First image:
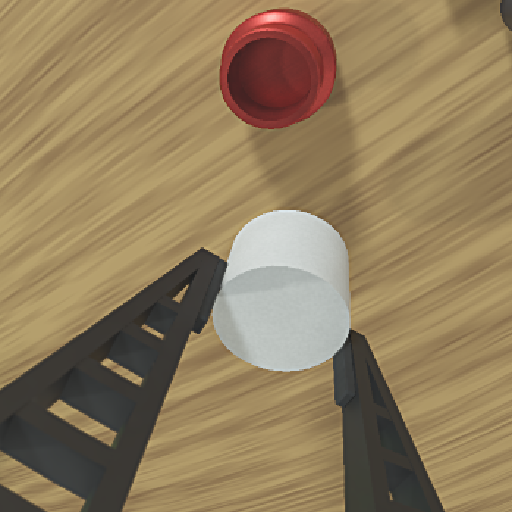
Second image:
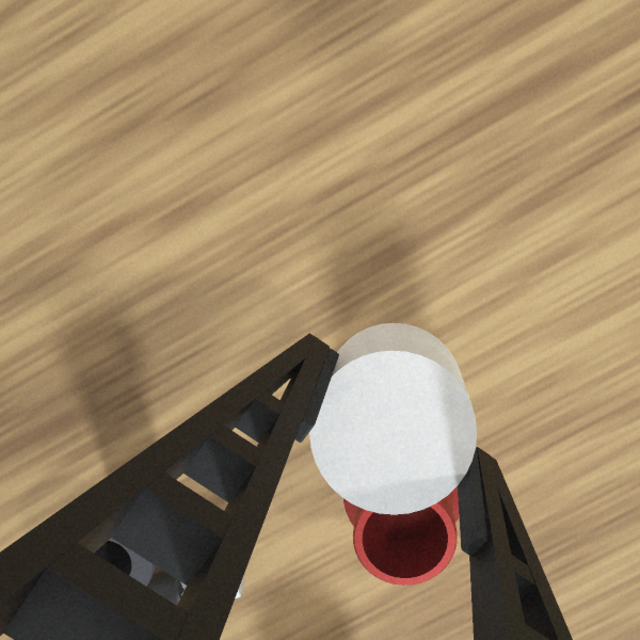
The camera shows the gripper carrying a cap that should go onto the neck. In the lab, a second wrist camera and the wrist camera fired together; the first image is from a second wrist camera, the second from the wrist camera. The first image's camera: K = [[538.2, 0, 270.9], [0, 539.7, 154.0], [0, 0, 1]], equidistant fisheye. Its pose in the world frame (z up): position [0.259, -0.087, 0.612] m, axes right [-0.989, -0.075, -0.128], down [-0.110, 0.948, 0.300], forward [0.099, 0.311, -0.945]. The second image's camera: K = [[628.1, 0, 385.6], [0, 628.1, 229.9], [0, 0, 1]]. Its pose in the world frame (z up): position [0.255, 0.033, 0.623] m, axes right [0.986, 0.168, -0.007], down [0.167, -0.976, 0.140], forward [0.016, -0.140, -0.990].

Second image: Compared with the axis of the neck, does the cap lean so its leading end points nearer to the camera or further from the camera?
further
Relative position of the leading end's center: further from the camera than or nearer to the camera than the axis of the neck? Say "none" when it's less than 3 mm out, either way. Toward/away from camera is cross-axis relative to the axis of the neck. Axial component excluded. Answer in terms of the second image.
nearer
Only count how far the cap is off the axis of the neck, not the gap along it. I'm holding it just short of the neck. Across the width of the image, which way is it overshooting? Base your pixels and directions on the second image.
To the left.
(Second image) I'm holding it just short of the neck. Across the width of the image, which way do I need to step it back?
To the right.
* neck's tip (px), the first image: [268, 79]
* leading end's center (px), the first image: [289, 261]
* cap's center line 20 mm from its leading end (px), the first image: [282, 310]
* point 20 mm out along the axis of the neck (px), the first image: [256, 95]
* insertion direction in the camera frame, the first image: [0.13, -0.30, 0.95]
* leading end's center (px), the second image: [393, 390]
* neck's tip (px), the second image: [405, 539]
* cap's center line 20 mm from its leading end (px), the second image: [393, 424]
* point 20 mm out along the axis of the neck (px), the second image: [407, 597]
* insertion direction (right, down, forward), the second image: [0.01, -0.14, 0.99]
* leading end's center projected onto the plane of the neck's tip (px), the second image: [393, 368]
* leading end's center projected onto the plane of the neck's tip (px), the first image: [294, 238]
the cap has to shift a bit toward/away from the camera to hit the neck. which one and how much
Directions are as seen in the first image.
toward, 39.3 mm
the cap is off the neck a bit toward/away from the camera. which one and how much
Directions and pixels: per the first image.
away, 39.3 mm
